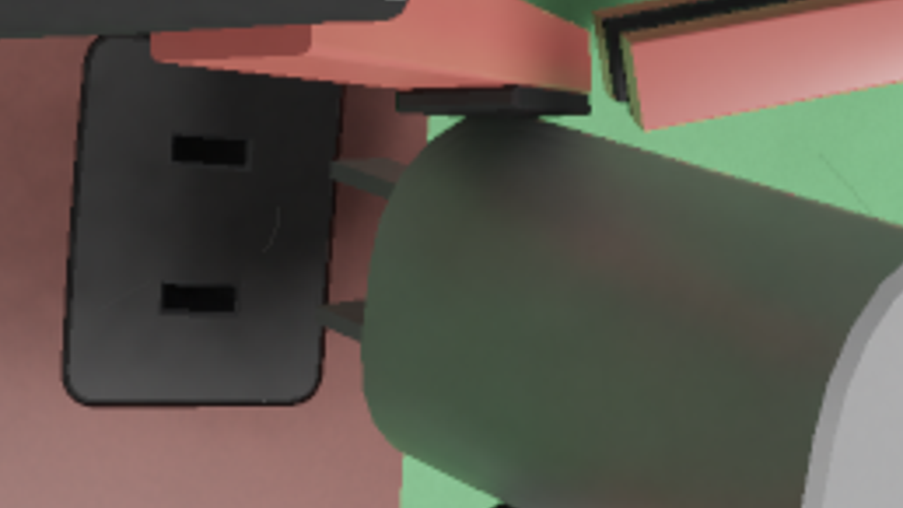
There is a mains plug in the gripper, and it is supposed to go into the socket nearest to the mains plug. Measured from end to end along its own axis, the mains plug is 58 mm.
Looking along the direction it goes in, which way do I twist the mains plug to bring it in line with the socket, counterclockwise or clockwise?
Twist it 4° clockwise.
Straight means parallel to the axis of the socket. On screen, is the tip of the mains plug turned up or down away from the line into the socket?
up
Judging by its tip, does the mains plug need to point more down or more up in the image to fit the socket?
down
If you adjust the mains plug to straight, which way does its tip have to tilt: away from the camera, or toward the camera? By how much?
Away from the camera, 14 degrees
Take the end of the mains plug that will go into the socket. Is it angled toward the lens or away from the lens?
Toward the lens
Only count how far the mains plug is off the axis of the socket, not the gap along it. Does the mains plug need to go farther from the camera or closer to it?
Closer to the camera, by 10.7 mm.
